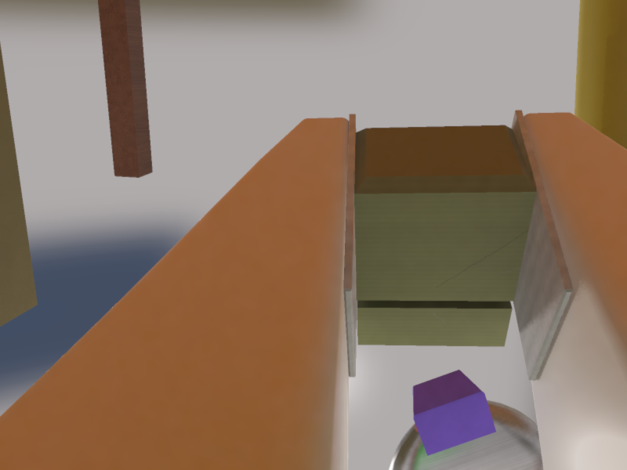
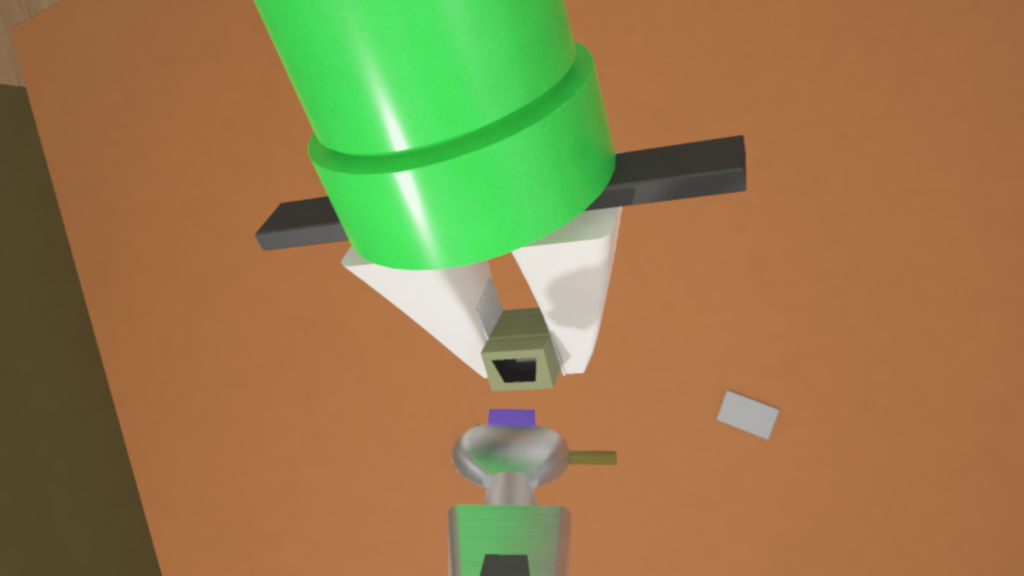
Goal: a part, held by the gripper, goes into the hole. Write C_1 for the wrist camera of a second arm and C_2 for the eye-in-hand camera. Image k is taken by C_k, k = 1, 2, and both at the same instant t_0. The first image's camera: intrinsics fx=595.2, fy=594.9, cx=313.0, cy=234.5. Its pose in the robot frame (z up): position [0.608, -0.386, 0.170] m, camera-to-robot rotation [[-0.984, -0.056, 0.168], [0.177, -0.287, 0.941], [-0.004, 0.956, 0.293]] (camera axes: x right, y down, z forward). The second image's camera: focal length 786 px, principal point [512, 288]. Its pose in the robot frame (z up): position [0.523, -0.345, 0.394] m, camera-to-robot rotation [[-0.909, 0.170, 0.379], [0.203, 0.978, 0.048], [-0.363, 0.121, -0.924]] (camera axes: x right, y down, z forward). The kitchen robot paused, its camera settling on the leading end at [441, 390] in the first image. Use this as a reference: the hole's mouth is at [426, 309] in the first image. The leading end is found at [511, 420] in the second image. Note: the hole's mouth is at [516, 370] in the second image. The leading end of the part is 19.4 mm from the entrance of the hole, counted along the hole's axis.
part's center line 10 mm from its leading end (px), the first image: [457, 435]
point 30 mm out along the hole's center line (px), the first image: [415, 438]
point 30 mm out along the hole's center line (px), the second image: [484, 443]
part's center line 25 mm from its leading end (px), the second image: [510, 470]
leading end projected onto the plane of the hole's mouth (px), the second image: [530, 375]
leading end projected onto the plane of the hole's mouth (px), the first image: [452, 299]
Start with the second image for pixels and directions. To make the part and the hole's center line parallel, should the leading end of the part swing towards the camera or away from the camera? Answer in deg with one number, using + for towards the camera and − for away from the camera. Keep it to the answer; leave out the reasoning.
18
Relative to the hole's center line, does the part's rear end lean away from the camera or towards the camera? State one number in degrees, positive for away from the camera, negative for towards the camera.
-18
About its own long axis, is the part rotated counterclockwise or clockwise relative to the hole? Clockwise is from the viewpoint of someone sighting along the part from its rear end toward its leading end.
clockwise
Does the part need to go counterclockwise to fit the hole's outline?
Yes
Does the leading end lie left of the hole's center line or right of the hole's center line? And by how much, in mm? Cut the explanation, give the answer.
right, 4 mm
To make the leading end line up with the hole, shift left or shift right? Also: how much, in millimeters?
left, 4 mm
